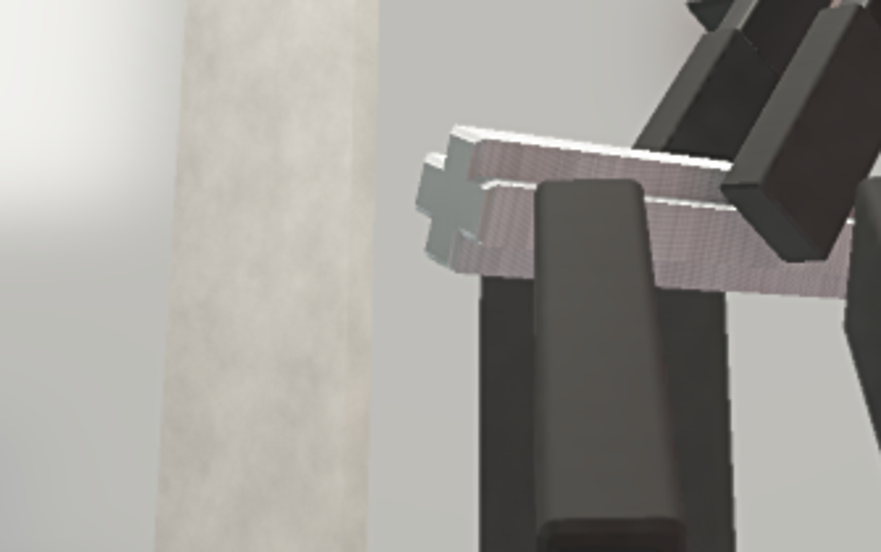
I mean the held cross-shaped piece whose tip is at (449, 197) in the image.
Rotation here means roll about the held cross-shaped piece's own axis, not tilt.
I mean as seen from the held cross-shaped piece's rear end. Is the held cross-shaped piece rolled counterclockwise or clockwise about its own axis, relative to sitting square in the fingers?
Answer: Counterclockwise

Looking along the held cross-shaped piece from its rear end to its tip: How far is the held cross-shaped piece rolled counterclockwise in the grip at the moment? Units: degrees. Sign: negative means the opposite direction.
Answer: 17
